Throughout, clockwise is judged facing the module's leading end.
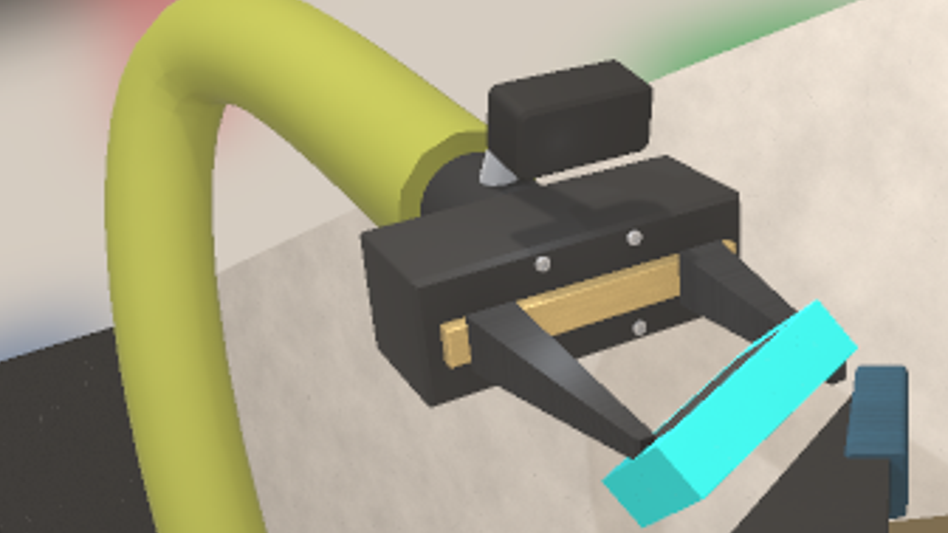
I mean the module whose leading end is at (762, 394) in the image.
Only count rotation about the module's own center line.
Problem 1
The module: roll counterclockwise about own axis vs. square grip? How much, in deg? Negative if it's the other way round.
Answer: +19.3
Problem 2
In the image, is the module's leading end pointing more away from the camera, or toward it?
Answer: toward
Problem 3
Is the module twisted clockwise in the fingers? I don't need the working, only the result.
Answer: no
